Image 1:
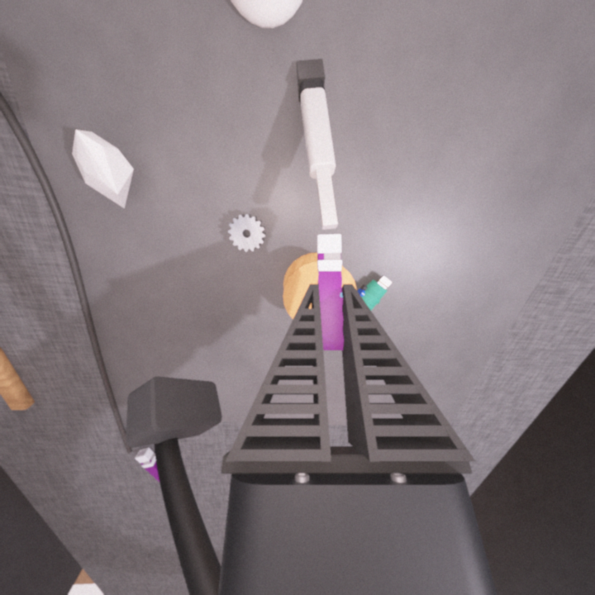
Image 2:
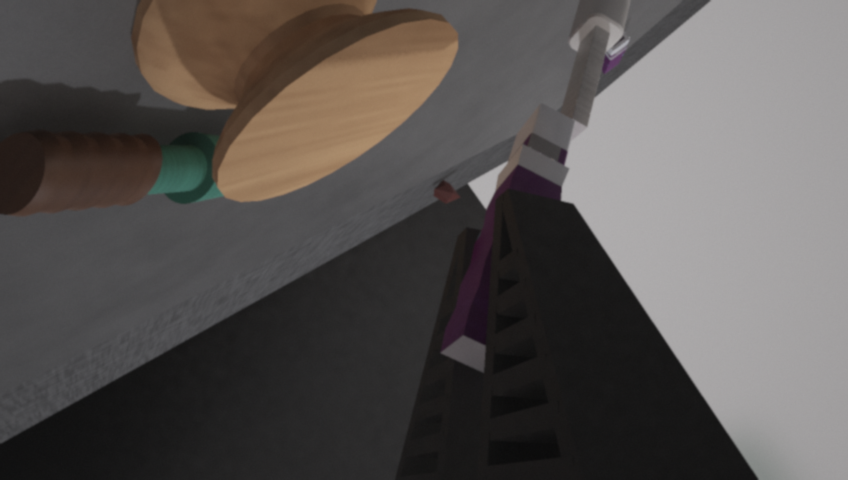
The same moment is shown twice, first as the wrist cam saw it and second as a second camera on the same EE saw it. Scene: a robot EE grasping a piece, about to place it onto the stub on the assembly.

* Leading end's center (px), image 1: [328, 237]
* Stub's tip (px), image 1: [329, 226]
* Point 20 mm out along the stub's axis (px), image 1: [334, 260]
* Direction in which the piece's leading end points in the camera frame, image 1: [0.00, -0.99, 0.10]
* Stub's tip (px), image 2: [570, 130]
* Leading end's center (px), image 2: [545, 127]
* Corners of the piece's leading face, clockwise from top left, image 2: [541, 101], [577, 120], [549, 151], [516, 134]
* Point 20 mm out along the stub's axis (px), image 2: [554, 192]
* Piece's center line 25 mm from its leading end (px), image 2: [523, 201]
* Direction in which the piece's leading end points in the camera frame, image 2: [0.31, -0.79, 0.53]
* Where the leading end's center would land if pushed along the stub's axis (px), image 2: [548, 118]
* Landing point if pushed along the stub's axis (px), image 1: [327, 232]
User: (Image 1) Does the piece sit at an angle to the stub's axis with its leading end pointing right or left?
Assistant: Right
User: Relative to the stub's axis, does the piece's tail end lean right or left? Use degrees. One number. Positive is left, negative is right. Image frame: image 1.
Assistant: 6
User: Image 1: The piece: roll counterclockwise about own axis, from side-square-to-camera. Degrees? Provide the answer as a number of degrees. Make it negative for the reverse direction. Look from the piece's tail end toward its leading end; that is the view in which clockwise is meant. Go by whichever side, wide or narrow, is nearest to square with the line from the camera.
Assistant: -5
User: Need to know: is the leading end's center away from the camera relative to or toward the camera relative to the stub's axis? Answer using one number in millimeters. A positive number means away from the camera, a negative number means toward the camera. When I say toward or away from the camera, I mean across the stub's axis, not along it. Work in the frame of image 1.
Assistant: 7
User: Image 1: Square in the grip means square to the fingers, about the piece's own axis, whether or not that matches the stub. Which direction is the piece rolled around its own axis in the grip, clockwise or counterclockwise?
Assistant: Counterclockwise
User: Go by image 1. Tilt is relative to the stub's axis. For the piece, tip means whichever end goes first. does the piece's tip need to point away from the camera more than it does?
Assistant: yes
